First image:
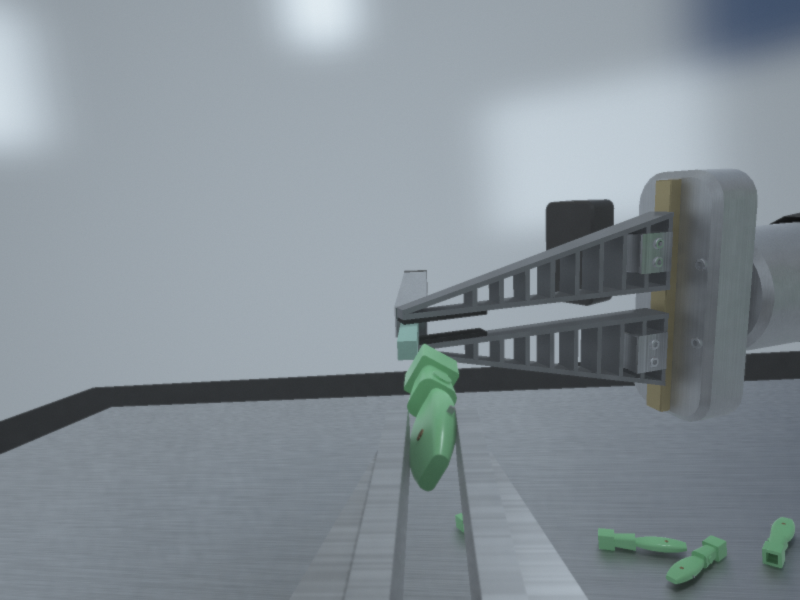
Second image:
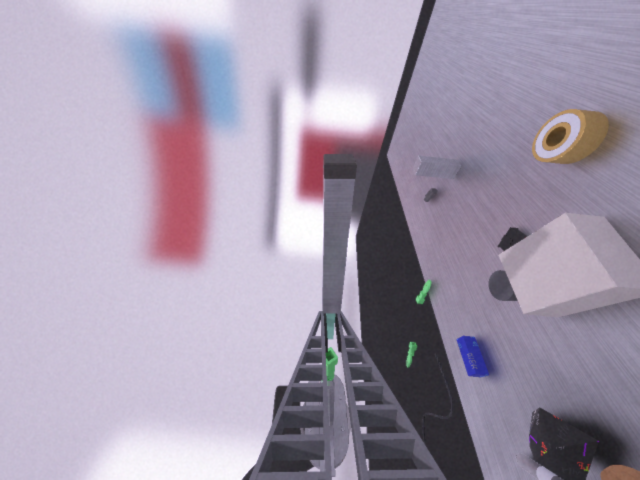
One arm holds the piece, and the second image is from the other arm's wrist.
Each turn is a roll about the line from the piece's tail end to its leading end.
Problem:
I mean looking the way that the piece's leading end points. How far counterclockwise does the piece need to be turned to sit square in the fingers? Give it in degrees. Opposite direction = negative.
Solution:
31

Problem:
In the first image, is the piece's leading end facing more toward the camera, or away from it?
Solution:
Away

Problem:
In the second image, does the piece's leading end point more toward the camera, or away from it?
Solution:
Toward

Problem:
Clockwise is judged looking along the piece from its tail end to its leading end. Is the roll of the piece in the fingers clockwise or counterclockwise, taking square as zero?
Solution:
Clockwise

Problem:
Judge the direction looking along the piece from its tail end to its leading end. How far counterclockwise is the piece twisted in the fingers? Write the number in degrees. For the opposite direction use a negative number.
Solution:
-31
